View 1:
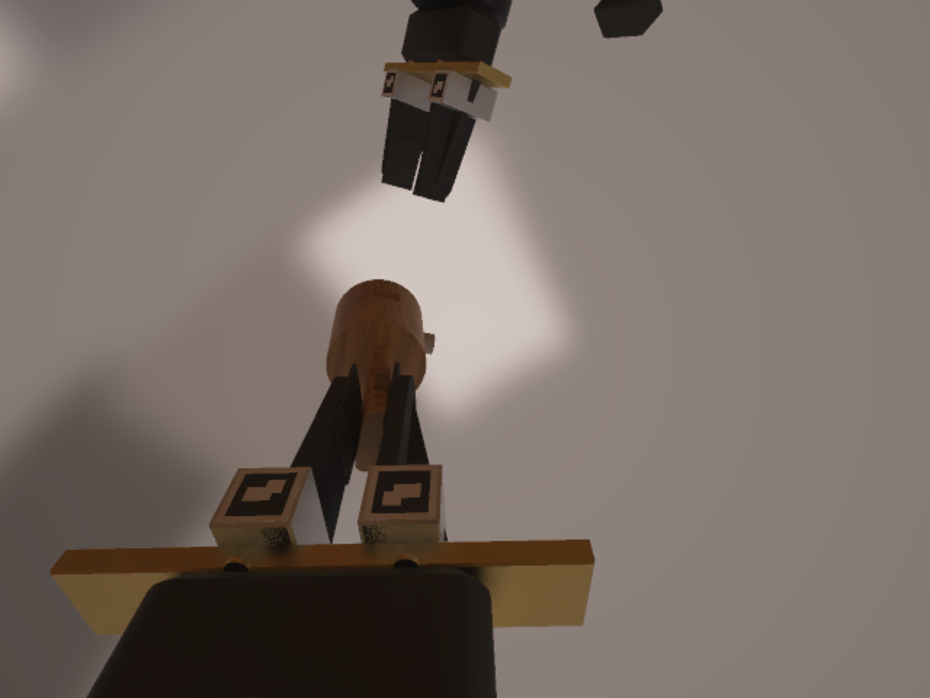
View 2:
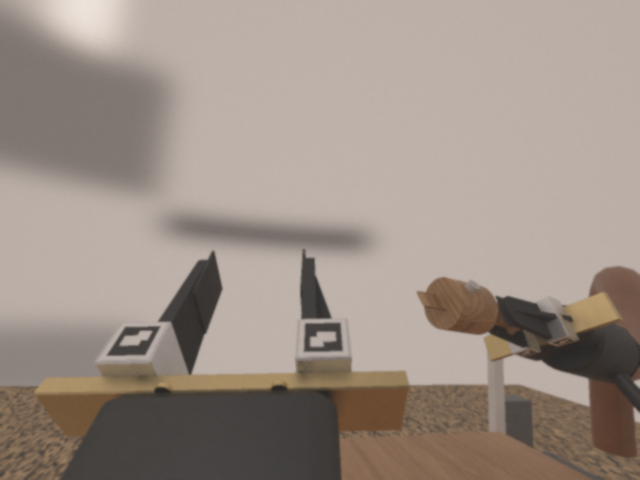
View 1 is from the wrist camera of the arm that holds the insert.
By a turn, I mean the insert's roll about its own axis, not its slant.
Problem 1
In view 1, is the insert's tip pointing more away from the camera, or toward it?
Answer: Away
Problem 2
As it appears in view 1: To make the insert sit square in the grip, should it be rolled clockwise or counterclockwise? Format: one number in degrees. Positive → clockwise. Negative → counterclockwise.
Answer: -16
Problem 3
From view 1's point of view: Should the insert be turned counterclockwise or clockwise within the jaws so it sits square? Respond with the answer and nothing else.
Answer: Counterclockwise
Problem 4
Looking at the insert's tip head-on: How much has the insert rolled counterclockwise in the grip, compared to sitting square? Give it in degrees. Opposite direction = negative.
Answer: 16
